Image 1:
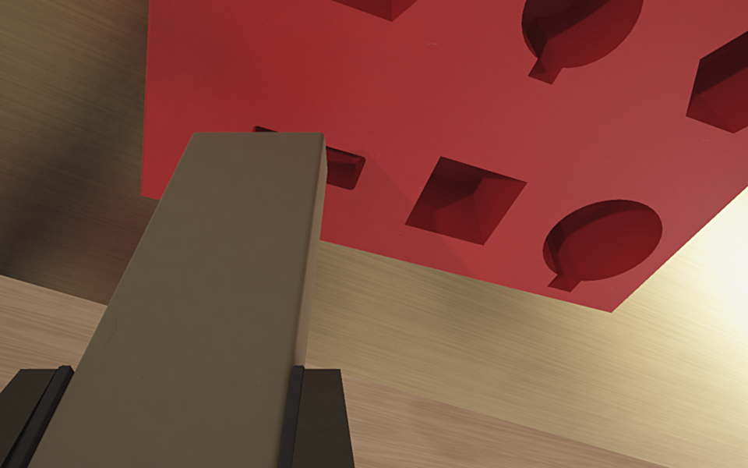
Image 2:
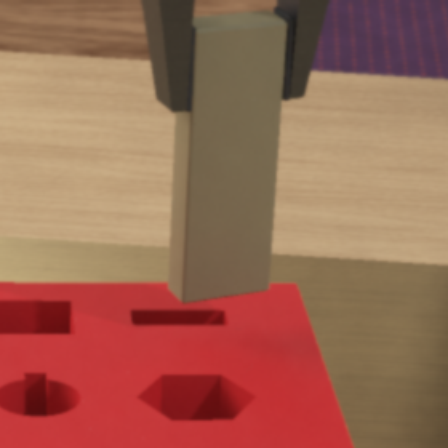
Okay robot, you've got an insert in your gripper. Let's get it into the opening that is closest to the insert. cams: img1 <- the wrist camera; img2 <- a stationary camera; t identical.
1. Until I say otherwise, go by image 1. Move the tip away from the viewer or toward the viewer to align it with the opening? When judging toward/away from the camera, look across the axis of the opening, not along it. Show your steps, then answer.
Image 1: tip at [262, 152], opening at [306, 159]
Image 2: tip at [218, 291], opening at [179, 317]
Let g be the gap along the axis, d the offset away from image 1's camera, and s the offset to the right in image 1
s ≈ -10.2 mm
In image 1 it looks 0.3 mm out along the axis: 0.59 g + 0.8 d + 0.05 s = 0.3
In image 2 it looks 8.2 mm out along the axis: 0.91 g + 0.4 d - 0.06 s = 8.2
Solving: g = 11.7 mm, d = -7.6 mm
Answer: Away

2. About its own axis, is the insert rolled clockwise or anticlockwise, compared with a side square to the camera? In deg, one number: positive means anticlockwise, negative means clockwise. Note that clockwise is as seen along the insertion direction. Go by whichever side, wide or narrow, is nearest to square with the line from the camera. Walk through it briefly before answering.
Across its tip, its midline runs from [202, 152] to [322, 152]
Square to the camera, that would run from [201, 132] to [319, 170]
So it's rolled about 21° anticlockwise
Answer: 21

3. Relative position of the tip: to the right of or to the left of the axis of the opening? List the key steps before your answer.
Tip at [262, 152], opening at [306, 159]
Gap along the axis ≈ 11.7 mm
Pushed straight in, it lands at [270, 123]
Its miss has a component of 42.6 px to the left
Scale that way ≈ 4.17 px/mm
Offset = 42.6 / 4.17 = 10.2 mm
Answer: Left

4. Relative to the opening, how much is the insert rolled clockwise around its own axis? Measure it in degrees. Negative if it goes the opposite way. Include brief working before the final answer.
Across its tip, its midline runs from [202, 152] to [322, 152]
Matched to the opening, that would run from [201, 134] to [320, 168]
So it's rolled about 19° anticlockwise
Answer: -19

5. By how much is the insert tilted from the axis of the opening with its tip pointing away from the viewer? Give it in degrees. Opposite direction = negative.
2

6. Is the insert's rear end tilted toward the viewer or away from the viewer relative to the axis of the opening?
Toward

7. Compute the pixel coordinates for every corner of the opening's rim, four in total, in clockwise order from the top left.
[253, 124], [367, 157], [353, 191], [245, 161]

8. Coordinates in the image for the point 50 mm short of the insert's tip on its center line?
[208, 336]

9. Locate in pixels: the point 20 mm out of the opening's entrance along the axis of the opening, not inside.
[296, 212]

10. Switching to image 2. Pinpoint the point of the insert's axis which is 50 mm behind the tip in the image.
[227, 129]

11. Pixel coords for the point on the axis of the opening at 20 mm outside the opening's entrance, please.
[181, 254]

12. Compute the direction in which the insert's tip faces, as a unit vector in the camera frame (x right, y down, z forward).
[-0.07, 0.87, 0.50]

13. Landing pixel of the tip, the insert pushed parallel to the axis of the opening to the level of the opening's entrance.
[216, 327]
